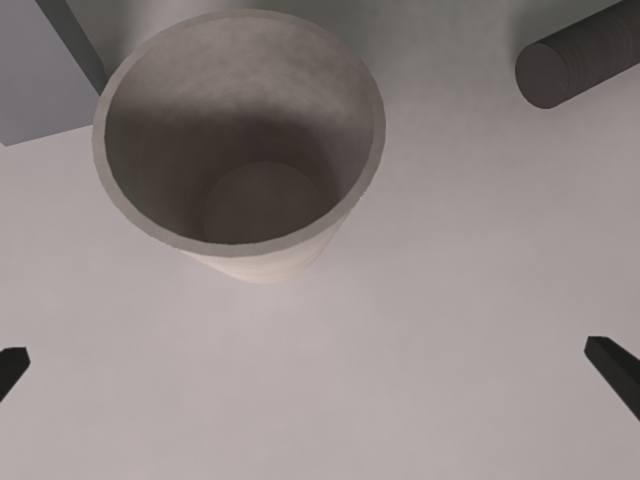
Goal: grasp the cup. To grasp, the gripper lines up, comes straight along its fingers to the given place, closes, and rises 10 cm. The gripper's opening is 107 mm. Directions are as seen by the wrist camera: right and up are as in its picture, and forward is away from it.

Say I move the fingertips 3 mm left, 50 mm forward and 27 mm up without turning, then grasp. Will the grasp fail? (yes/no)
yes
